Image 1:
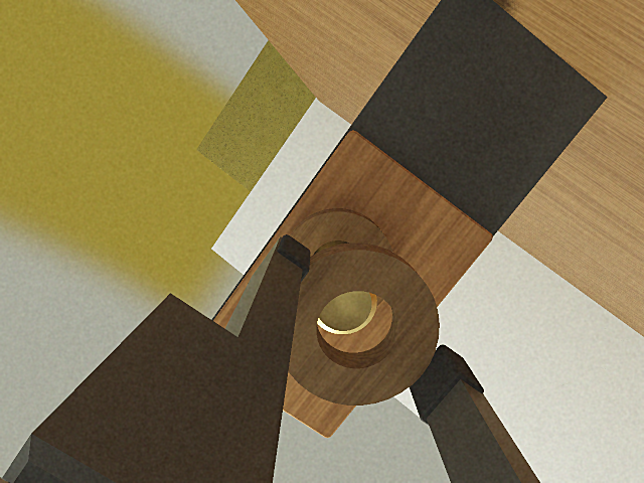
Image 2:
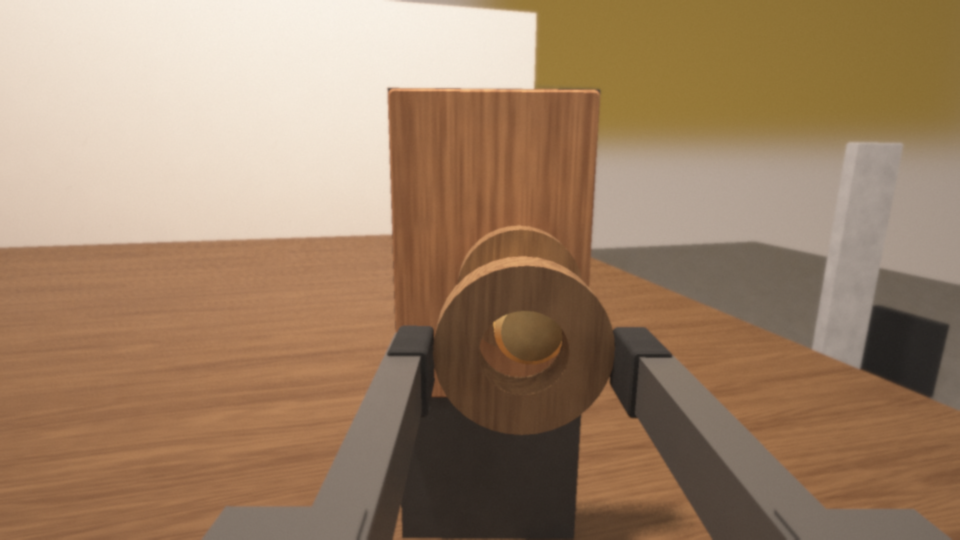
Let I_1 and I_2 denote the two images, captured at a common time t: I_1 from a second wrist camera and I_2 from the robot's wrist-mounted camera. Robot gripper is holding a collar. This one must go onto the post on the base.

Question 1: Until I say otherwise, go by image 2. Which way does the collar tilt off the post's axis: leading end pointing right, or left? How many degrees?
0°
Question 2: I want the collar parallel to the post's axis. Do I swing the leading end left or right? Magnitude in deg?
0°
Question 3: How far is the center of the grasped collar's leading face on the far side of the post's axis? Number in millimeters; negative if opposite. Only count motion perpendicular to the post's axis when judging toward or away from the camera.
-1.1
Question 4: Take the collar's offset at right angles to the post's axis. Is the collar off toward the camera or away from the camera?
toward the camera
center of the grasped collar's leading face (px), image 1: (354, 317)
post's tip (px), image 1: (343, 304)
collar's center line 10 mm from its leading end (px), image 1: (357, 329)
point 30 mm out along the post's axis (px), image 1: (349, 343)
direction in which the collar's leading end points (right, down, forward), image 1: [-0.01, -0.19, 0.98]
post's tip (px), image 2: (532, 332)
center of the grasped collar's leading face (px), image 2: (520, 338)
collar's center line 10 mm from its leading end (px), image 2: (523, 352)
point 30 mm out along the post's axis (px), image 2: (545, 375)
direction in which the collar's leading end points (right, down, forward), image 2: [-0.01, -0.24, 0.97]
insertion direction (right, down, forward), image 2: [-0.01, -0.23, 0.97]
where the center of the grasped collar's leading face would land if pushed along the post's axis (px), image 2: (518, 331)
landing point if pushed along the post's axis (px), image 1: (353, 311)
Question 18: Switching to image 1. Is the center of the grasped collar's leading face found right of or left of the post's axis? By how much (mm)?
right, 2.8 mm
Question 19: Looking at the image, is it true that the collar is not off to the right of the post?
No
